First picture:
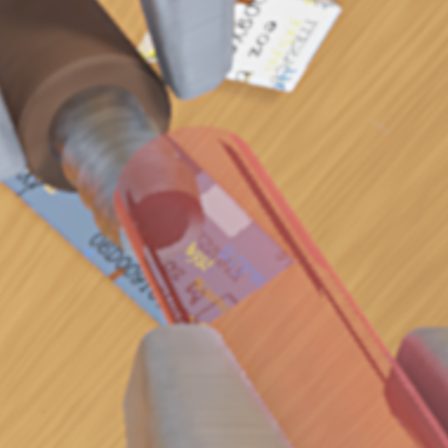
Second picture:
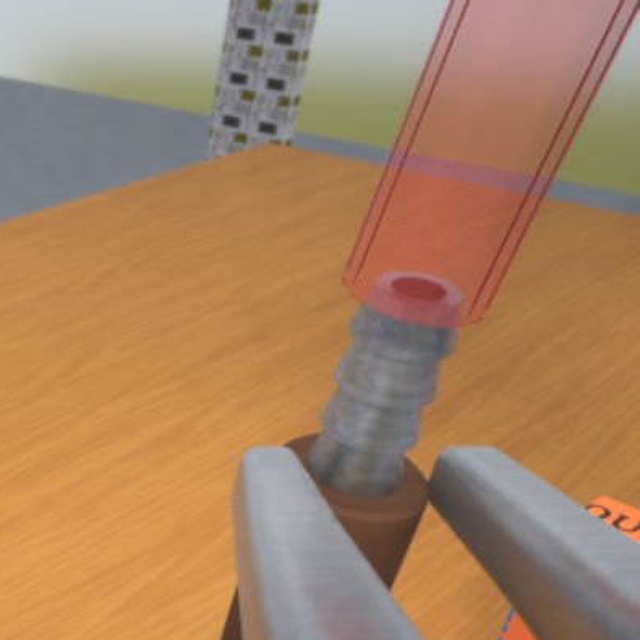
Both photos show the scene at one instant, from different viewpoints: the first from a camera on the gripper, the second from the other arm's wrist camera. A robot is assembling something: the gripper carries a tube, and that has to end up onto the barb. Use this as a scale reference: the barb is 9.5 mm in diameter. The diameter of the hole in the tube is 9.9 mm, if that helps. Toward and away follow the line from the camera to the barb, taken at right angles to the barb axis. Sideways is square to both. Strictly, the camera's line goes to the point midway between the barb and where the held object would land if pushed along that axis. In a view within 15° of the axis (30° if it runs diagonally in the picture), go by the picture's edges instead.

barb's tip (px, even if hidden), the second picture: (418,288)
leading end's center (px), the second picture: (411,295)
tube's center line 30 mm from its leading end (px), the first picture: (295,380)
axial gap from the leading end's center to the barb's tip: 1.2 mm
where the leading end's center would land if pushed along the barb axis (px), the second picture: (407,307)
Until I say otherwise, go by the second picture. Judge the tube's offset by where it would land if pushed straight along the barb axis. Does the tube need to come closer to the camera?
No.
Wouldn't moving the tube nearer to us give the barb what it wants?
No
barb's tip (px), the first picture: (162,226)
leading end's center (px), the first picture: (185,187)
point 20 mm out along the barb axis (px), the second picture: (500,62)
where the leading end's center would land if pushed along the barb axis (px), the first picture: (180,181)
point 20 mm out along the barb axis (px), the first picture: (243,346)
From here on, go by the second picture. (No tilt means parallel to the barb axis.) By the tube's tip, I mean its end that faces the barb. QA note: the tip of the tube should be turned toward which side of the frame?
Right
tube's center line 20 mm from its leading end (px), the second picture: (515,62)
